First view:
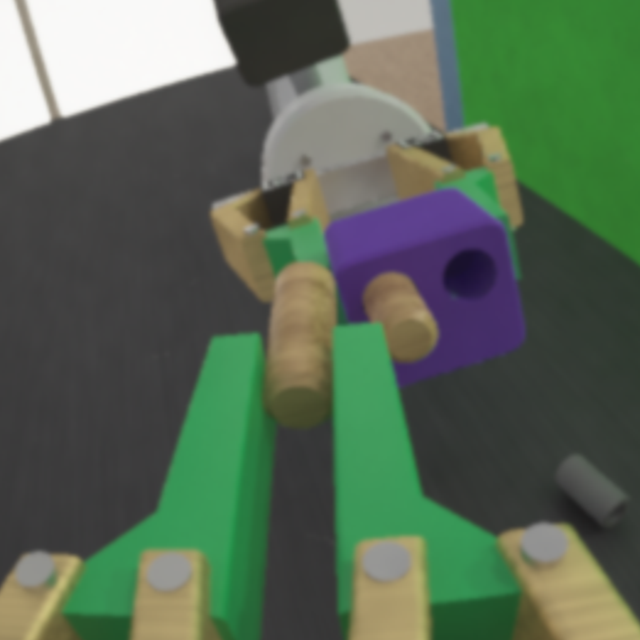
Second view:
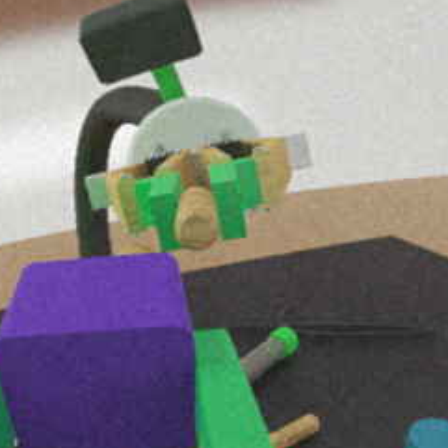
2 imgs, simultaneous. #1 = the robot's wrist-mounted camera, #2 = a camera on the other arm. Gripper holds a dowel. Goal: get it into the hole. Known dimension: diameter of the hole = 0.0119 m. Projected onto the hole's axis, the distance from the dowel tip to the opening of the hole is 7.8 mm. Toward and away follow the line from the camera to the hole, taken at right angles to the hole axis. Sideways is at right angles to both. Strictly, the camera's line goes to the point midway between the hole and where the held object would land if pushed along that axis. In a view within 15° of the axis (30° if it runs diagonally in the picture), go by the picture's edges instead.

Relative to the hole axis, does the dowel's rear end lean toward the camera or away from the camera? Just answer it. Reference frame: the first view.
away
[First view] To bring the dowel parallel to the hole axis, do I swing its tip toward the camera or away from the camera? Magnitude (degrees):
away, 7 deg
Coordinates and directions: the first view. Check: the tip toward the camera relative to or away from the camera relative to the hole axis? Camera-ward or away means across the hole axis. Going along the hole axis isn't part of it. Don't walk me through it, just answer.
toward
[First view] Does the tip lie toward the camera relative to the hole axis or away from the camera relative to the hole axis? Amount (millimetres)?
toward, 17.7 mm
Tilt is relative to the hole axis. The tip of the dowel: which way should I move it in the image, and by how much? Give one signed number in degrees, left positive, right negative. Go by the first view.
9°
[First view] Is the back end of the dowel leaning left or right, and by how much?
Left, 9°
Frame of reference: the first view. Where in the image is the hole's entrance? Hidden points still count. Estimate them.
[470, 275]
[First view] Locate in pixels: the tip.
[305, 284]
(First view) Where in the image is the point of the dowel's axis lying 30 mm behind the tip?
[300, 385]
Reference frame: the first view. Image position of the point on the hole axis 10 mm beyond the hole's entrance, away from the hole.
[484, 293]
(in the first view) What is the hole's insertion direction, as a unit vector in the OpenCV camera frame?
[-0.13, -0.39, 0.91]
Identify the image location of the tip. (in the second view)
[196, 231]
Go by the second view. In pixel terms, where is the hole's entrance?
[66, 299]
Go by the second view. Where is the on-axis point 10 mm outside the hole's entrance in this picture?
[70, 279]
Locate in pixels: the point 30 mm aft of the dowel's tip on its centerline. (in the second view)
[197, 206]
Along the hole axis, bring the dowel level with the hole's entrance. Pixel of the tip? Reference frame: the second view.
[201, 243]
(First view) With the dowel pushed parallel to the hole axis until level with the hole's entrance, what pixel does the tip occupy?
[303, 270]
